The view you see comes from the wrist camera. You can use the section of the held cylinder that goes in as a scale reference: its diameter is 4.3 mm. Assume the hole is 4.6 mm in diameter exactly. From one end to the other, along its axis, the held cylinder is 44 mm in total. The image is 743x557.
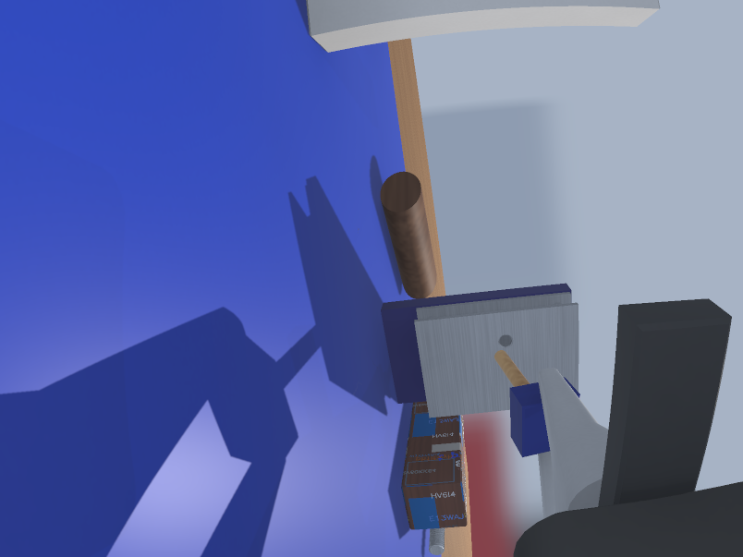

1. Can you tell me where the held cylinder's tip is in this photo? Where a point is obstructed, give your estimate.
(500, 356)
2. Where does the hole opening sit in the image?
(505, 341)
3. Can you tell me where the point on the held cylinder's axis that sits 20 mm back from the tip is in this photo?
(520, 383)
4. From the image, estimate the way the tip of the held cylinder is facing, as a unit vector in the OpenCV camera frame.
[-0.17, -0.36, 0.92]
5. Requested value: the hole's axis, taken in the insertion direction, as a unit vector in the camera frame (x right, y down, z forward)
[0.03, -0.40, 0.92]
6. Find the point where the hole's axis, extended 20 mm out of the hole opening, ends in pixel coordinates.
(512, 367)
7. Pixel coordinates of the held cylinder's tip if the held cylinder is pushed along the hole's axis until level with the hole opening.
(496, 335)
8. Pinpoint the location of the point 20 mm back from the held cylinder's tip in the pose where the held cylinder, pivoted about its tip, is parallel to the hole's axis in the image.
(507, 386)
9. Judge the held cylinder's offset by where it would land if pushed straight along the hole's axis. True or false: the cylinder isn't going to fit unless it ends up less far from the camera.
False
